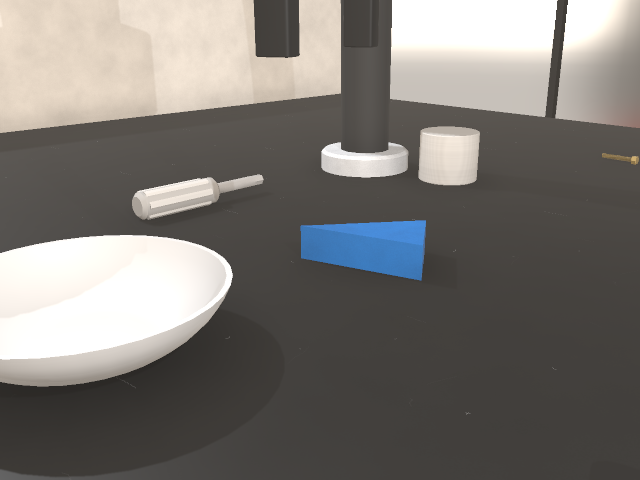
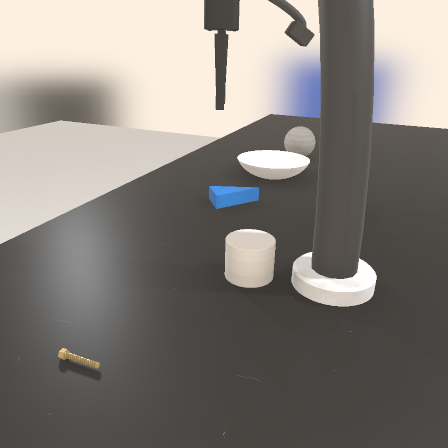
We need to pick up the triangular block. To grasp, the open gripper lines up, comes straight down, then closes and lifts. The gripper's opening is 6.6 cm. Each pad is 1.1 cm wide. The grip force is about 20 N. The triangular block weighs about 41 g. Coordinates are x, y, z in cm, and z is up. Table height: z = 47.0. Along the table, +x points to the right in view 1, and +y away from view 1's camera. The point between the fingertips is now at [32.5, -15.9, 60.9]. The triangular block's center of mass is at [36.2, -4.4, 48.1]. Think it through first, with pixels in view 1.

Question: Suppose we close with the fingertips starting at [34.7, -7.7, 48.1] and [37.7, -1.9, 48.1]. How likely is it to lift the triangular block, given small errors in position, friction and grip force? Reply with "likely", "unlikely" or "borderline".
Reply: Open fingertips: [361, 266] and [400, 234]
Their height above the table: 1.1 cm
Way in: clear.
The fingers overlap it by 1.1 cm from their tips.
Width at the pads: 3.8 cm
Once gripped, the pads press on it about 20° from head-on.
Weight: about 41 g
Center of mass: [381, 246], 0.3 cm horizontally from the middle of where it's gripped
The pads can hold that.
Answer: likely
